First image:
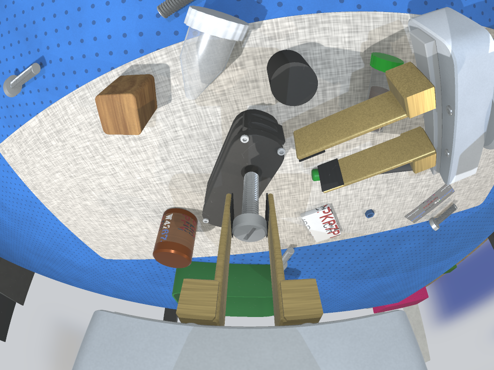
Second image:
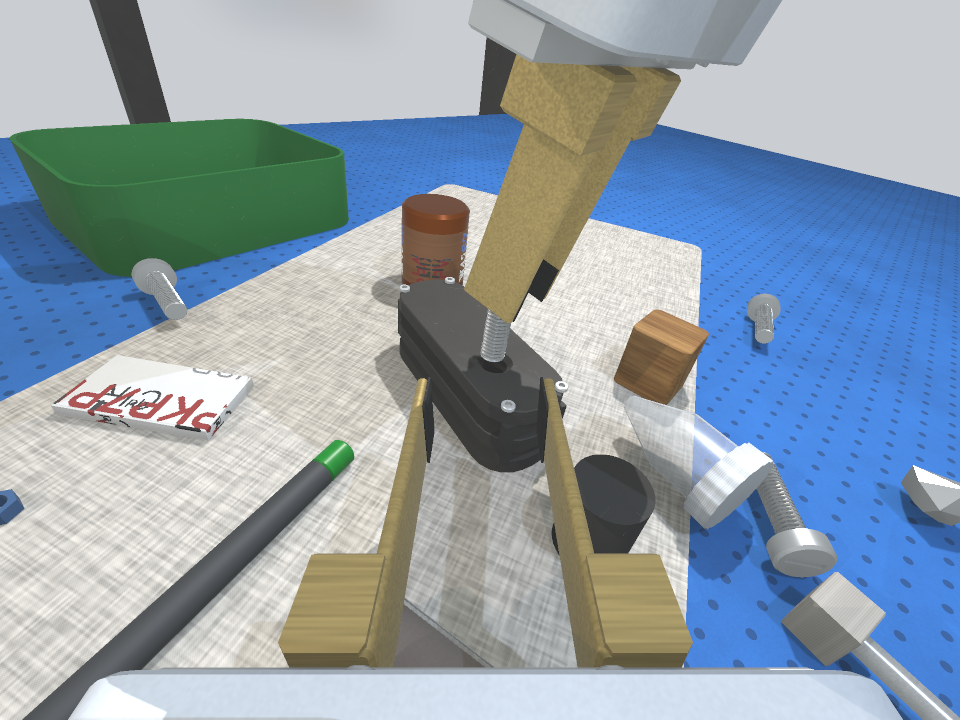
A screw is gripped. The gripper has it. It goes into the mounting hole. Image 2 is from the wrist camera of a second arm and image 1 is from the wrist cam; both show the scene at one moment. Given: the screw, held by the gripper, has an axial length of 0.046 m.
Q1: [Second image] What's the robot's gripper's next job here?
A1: Shift the screw 1.6 mm to the right and 0.9 mm toward the viewer. Then slide it straight in.
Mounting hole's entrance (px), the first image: [251, 172]
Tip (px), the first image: [251, 176]
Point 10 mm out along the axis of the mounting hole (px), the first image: [251, 183]
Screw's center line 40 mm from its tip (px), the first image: [249, 225]
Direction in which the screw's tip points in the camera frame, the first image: [0.03, -0.70, 0.71]
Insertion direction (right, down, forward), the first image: [0.00, -0.71, 0.71]
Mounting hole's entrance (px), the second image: [495, 361]
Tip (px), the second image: [492, 355]
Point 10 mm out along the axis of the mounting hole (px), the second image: [498, 341]
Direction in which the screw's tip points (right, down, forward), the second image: [-0.14, 0.80, 0.59]
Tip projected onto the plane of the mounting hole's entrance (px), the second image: [491, 359]
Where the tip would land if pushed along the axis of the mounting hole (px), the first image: [251, 174]

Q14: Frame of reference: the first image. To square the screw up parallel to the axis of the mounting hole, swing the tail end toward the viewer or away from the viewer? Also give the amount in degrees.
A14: Away, 0.7 degrees
